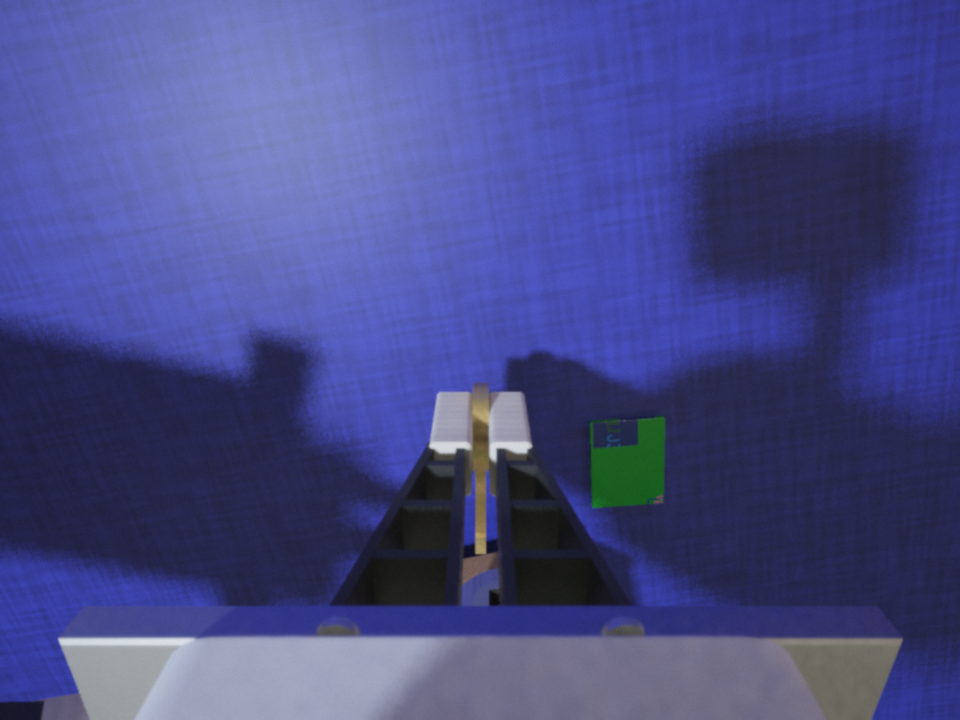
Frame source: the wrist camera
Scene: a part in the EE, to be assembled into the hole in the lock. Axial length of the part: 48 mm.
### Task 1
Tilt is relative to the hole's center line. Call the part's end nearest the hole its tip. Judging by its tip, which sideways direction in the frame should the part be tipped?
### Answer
Right
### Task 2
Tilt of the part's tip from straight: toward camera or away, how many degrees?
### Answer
Away, 6°
